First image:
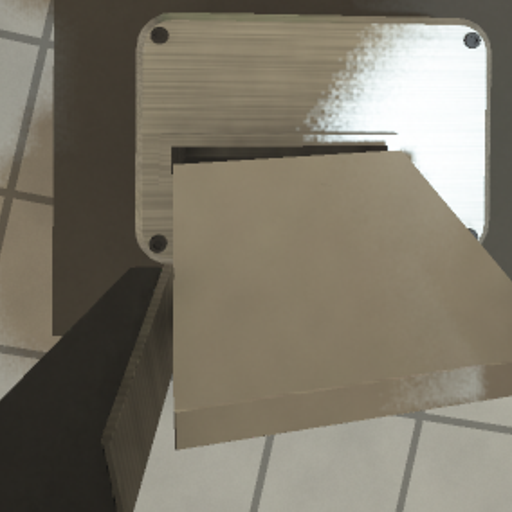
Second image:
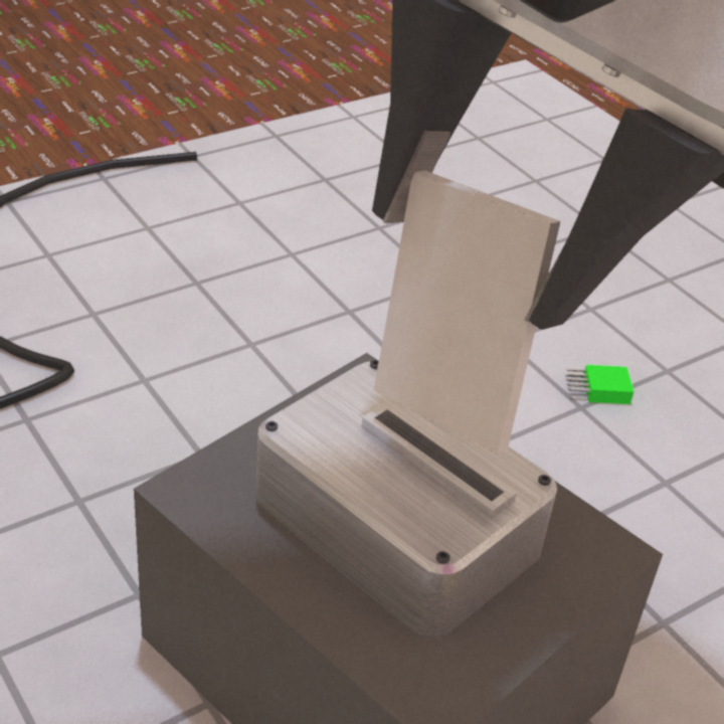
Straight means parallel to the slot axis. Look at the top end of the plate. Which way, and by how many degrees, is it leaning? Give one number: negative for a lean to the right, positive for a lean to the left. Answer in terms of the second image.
-2.3°

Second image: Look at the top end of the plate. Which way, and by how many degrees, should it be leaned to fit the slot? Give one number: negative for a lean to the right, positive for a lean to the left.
+2.3°

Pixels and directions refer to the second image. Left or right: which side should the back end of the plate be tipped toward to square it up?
Left

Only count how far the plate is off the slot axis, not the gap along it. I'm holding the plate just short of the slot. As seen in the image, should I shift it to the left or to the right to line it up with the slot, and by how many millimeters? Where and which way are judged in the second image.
To the right, 1.4 mm

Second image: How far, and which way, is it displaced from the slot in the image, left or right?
1.4 mm left

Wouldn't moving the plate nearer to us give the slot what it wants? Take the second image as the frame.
Yes

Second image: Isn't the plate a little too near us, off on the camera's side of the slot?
No

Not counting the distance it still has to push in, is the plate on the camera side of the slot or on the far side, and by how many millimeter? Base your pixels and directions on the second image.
On the far side, 1.2 mm.

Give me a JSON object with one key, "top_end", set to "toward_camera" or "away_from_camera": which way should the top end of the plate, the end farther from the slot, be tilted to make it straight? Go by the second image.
{"top_end": "toward_camera"}

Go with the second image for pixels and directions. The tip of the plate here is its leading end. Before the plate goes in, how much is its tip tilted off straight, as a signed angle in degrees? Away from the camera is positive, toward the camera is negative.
-15.9°

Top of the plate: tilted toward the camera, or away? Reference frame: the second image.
Away

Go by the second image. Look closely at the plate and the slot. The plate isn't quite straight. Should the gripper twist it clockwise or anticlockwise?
clockwise
